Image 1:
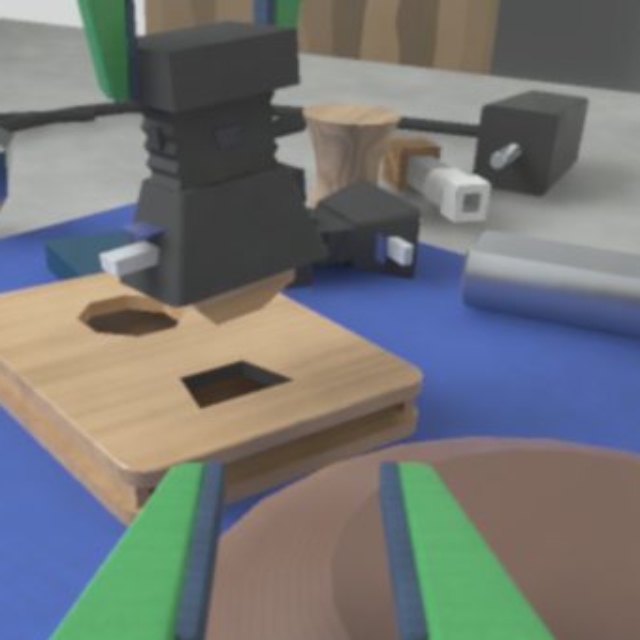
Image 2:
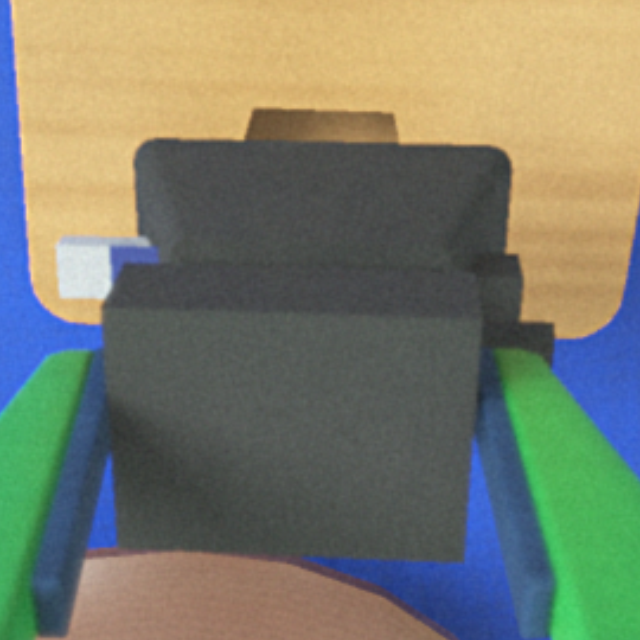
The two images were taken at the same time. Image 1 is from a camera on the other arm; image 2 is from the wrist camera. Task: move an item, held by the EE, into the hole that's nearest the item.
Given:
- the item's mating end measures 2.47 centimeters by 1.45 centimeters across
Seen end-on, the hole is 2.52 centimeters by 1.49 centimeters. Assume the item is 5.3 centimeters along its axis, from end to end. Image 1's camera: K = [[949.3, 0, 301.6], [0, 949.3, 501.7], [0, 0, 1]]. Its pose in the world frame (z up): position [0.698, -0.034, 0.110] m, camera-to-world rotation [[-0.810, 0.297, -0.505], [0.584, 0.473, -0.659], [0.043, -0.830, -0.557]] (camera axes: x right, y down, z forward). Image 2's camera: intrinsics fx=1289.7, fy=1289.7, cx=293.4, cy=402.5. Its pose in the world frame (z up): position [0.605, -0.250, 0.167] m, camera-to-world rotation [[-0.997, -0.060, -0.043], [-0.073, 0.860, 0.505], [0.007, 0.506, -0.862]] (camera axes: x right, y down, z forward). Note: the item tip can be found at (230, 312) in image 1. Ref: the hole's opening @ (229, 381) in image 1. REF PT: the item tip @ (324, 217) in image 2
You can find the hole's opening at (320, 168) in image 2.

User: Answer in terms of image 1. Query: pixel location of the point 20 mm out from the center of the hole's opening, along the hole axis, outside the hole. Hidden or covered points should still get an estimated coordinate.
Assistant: (229, 295)
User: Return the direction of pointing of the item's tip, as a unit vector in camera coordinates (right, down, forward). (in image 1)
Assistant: [0.06, 0.83, 0.56]
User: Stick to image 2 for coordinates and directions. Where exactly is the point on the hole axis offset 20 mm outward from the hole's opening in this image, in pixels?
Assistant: (325, 231)
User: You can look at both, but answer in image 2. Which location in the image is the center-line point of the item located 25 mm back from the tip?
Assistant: (311, 300)
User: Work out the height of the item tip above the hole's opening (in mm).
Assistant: 16.2
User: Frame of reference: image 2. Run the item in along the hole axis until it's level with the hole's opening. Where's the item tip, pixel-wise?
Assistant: (321, 168)
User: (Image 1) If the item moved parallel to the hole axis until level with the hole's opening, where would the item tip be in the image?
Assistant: (230, 381)
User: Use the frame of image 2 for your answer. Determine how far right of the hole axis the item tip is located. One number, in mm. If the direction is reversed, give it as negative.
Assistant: 0.1
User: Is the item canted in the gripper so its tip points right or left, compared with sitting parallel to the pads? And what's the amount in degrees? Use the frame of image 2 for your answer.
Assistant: 4° right
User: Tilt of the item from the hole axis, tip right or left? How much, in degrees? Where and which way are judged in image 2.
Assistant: 4° right
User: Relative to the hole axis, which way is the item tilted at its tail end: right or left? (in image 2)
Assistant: left
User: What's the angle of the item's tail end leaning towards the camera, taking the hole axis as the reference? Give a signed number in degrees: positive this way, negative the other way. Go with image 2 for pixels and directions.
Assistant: 4
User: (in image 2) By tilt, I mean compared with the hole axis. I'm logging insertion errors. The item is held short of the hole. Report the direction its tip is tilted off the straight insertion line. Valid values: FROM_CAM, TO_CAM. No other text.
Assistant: FROM_CAM
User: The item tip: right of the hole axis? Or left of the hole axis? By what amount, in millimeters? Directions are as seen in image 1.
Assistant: 0.1 mm right
